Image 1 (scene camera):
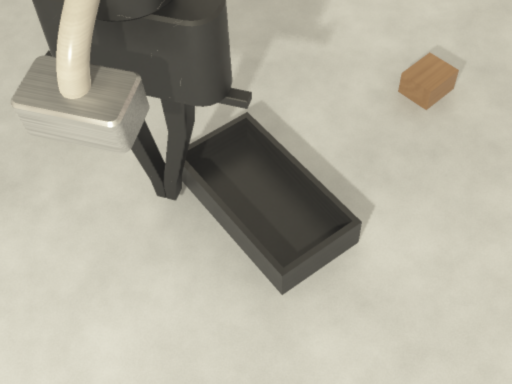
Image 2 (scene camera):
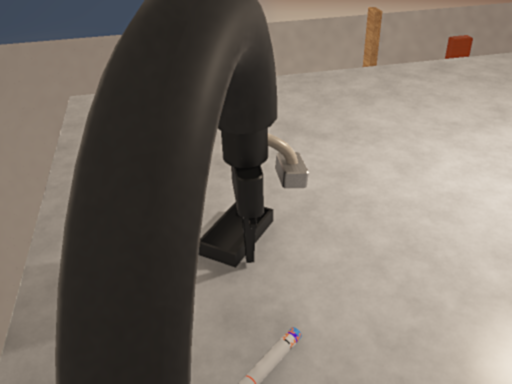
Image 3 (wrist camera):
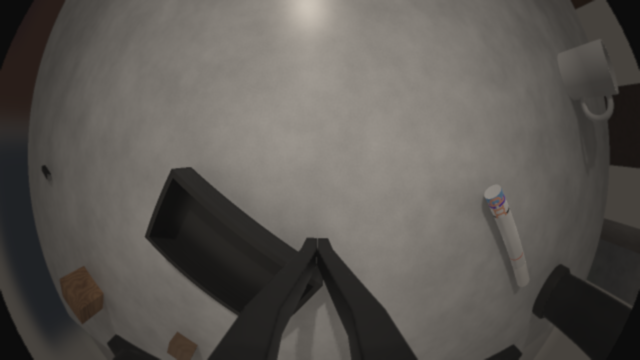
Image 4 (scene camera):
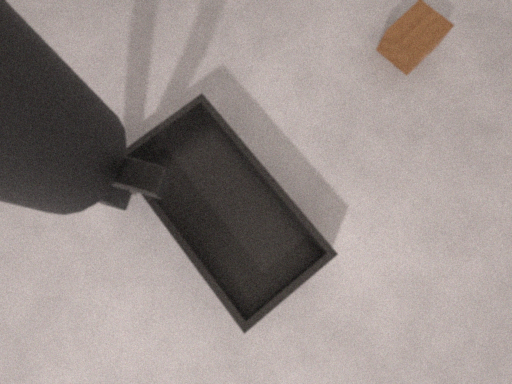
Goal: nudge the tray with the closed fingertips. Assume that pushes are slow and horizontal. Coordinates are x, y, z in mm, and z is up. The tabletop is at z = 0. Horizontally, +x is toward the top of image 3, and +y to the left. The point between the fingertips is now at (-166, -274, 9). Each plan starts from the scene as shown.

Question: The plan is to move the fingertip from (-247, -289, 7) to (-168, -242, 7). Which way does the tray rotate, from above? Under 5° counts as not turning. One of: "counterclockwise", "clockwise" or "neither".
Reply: counterclockwise

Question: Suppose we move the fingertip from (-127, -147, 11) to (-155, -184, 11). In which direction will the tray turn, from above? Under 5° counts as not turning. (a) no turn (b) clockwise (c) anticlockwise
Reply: a

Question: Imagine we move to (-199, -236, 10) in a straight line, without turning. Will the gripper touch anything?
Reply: Yes
